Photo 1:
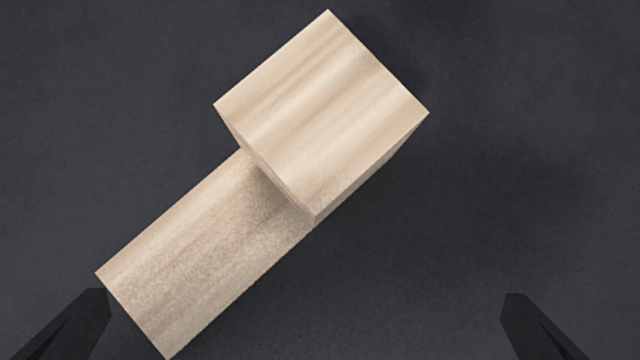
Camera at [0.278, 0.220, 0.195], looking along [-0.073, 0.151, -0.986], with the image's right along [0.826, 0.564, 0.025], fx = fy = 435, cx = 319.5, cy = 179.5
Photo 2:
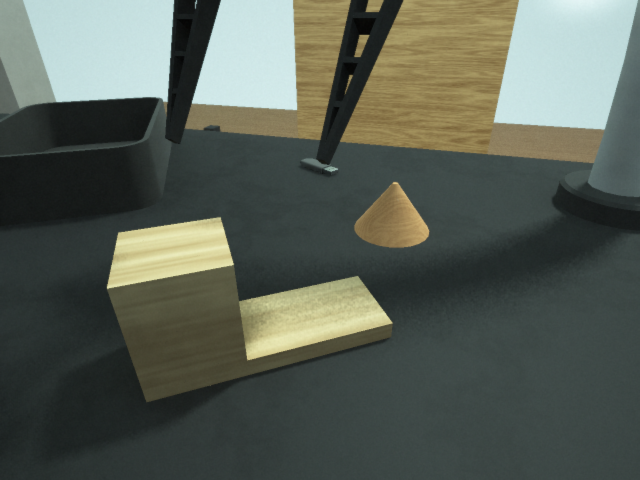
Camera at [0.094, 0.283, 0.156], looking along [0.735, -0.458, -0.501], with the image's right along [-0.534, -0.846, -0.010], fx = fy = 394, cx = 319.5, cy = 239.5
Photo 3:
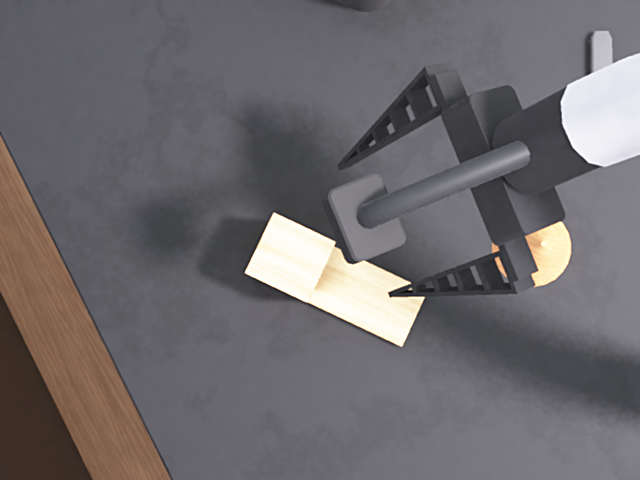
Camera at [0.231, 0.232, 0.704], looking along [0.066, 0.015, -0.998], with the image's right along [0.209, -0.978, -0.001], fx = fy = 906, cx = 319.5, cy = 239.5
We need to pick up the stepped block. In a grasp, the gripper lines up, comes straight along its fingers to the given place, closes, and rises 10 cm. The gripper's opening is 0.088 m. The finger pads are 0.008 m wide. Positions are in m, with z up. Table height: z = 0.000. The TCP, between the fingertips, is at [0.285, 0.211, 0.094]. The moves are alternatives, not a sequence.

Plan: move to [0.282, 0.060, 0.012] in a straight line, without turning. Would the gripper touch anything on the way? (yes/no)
yes

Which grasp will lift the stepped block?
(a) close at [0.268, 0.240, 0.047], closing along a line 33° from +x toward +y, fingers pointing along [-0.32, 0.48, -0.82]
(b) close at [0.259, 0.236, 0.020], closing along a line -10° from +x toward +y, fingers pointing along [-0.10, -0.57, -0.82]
(b)

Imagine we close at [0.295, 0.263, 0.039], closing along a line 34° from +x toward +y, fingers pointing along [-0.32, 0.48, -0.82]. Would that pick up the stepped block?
No

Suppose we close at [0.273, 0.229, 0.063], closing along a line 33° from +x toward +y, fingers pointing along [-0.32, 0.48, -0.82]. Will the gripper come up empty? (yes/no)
yes

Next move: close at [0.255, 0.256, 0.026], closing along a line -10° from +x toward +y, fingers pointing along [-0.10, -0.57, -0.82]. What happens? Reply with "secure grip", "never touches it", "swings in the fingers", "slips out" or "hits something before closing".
secure grip

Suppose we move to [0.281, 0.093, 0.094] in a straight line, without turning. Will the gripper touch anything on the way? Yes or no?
No

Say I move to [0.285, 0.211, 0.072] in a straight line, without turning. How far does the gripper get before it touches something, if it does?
All the way
